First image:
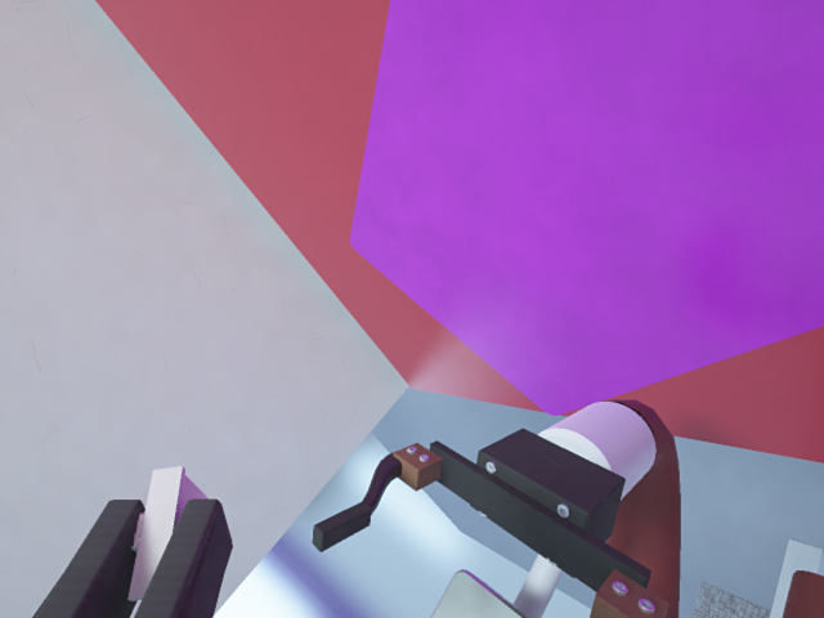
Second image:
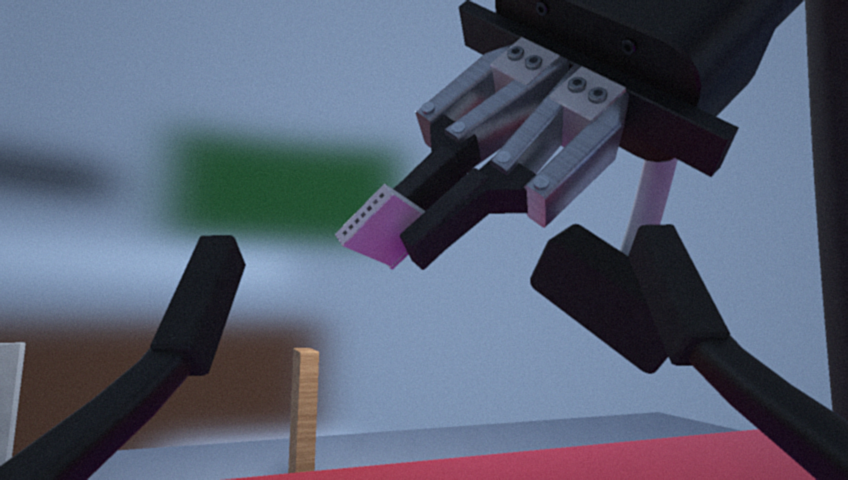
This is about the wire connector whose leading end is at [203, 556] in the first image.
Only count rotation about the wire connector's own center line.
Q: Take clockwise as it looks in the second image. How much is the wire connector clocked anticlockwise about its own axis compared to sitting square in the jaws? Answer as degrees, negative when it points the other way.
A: -9
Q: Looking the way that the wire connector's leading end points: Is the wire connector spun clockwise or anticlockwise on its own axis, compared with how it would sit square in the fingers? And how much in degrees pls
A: Anticlockwise, 9 degrees
